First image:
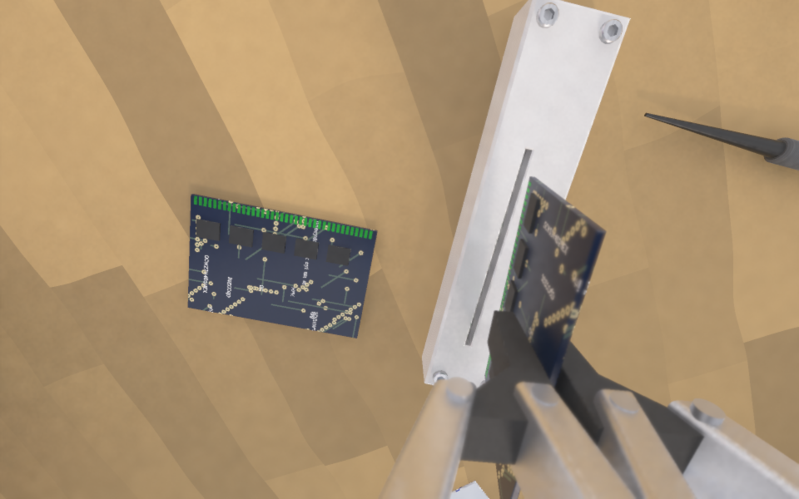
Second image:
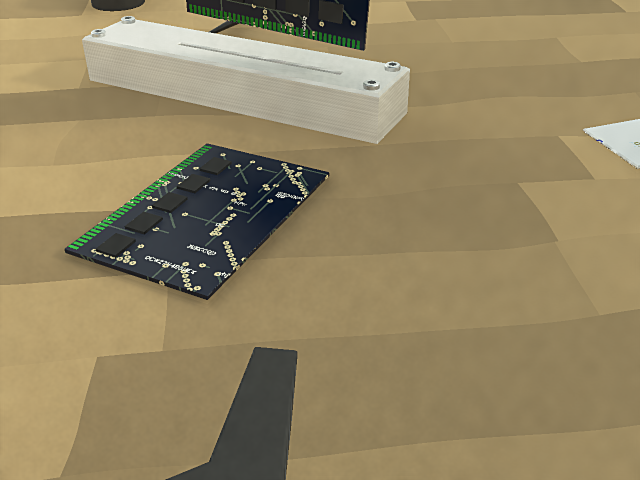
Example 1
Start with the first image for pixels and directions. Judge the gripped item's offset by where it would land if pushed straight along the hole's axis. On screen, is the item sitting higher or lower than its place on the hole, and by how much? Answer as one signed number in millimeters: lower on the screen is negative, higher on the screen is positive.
-8.1 mm

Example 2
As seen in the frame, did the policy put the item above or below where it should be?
Below

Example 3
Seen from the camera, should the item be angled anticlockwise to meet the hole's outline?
No

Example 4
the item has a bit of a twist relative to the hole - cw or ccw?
ccw

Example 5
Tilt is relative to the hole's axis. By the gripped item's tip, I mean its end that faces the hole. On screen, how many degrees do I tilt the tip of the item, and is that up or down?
5°, down

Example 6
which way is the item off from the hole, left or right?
right

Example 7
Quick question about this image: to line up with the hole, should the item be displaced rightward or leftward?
It should be displaced leftward.

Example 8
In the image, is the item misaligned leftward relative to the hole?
No

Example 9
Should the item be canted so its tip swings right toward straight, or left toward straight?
Left

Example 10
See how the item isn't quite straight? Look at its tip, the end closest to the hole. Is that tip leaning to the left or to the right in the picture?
Right

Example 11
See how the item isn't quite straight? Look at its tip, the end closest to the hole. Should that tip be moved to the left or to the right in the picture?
Left
